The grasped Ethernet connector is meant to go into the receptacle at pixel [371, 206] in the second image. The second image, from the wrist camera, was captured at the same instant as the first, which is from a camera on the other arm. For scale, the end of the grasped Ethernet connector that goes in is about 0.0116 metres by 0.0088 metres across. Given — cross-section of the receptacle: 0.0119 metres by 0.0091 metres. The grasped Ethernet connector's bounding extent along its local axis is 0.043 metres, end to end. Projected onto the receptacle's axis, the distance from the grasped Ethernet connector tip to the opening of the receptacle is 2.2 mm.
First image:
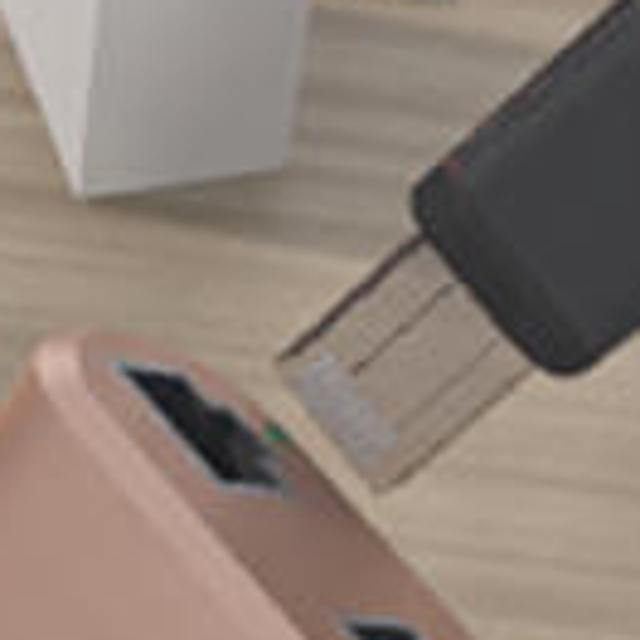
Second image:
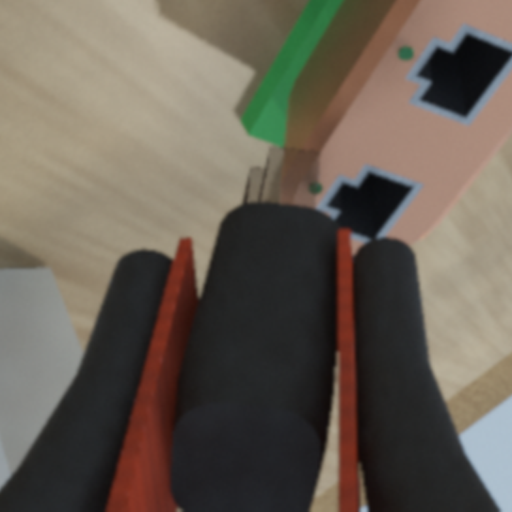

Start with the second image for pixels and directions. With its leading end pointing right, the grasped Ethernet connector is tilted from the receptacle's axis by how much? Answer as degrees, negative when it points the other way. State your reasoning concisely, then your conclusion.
Leading end at (291, 185)
30 mm back along its center line: (262, 359)
If it were straight, that would be at (275, 401)
The difference has a component of 11.7 px left
At about 9.84 px/mm, that's 11.7 / 9.84 = 1.2 mm
Its rear end leans asin(1.2 / 30) = 2° that way, so its leading end points right
Final answer: 2
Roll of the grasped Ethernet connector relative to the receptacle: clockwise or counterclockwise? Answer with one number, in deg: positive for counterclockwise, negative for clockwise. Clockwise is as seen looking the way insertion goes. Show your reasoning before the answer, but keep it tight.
Across its leading end, its midline runs from (258, 181) to (325, 189)
Matched to the receptacle, that would run from (261, 172) to (322, 198)
So it's rolled about 20° counterclockwise
Final answer: 20
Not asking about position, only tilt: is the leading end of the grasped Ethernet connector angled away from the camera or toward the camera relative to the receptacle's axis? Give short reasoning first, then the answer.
If it were straight, the grasped Ethernet connector would be seen about 47° from end-on
It's seen about 35° from end-on
Its rear end leans 47 - 35 = 12° toward the camera, so its leading end points away from the camera
Final answer: Away
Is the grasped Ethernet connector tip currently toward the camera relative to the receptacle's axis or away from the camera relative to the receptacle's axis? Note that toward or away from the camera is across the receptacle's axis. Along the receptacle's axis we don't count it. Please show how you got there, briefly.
The second image: leading end at (291, 185), receptacle at (371, 206)
The first image: leading end at (336, 426), receptacle at (200, 427)
Let g be the gap along the axis, d the offset away from the second image's camera, and s the offset to the right in the second image
s ≈ -10.7 mm
In the second image it looks -2.8 mm out along the axis: 0.74 g + 0.67 d + 0.04 s = -2.8
In the first image it looks 7.6 mm across the axis (right is positive): -0.99 d - 0.15 s = 7.6
Solving: g = 2.3 mm, d = -6.1 mm
Final answer: Toward
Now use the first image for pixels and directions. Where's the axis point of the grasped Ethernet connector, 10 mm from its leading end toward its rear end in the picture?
(441, 332)
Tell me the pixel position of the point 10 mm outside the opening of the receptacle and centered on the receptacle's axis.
(282, 310)
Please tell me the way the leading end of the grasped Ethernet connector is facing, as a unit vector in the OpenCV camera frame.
[-0.69, 0.60, 0.40]
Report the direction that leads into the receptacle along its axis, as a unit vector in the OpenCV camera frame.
[-0.53, 0.74, 0.42]
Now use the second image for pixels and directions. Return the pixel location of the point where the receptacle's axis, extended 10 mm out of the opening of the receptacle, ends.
(372, 266)
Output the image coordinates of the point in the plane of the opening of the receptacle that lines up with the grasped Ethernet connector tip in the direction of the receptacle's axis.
(292, 173)
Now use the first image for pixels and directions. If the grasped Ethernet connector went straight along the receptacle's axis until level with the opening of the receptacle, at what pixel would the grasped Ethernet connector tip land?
(318, 450)
